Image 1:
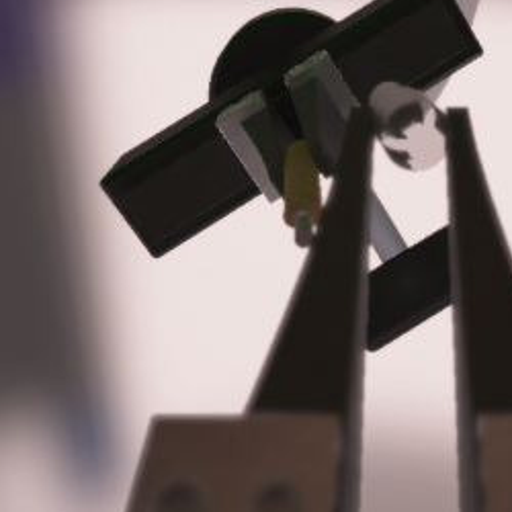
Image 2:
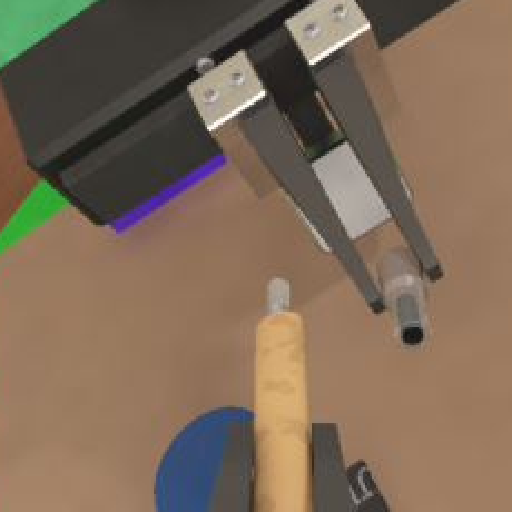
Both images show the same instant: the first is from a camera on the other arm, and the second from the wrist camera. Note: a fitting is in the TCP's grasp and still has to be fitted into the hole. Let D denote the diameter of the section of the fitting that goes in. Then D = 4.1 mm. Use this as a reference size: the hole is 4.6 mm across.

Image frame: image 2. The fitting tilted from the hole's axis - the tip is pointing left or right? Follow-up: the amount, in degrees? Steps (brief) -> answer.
Tip at (278, 287)
50 mm back along its center line: (282, 461)
If it were straight, that would be at (274, 461)
The difference has a component of 8.0 px right
At about 6.7 px/mm, that's 8.0 / 6.7 = 1.2 mm
Its tail end leans asin(1.2 / 50) = 1° that way, so its tip points left
Answer: 1° left

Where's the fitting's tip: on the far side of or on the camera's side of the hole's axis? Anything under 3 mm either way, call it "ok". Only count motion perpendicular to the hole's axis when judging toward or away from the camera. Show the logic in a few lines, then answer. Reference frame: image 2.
Image 2: tip at (278, 287), hole at (412, 336)
Image 1: tip at (304, 239), hole at (389, 101)
Let g be the gap along the axis, d the offset away from image 2's camera, and s the offset to the right in image 2
s ≈ -26.4 mm
In image 2 it looks -14.7 mm out along the axis: 0.57 g + 0.81 d + 0.1 s = -14.7
In image 1 it looks -10.8 mm out along the axis: 0.22 g + 0.94 d - 0.26 s = -10.8
Solving: g = 8.3 mm, d = -20.7 mm
Answer: Camera's side

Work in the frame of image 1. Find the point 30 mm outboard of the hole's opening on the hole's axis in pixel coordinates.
(371, 78)

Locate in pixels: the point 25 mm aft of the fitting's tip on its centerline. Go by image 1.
(303, 200)

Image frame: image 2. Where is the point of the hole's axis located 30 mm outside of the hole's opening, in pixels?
(430, 425)

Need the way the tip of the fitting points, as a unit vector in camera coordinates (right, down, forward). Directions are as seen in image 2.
[-0.04, -0.64, 0.76]

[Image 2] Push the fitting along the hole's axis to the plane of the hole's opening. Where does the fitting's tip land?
(279, 265)

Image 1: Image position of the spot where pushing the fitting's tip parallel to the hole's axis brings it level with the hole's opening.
(305, 254)

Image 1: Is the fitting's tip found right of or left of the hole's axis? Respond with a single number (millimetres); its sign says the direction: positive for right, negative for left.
-23.9
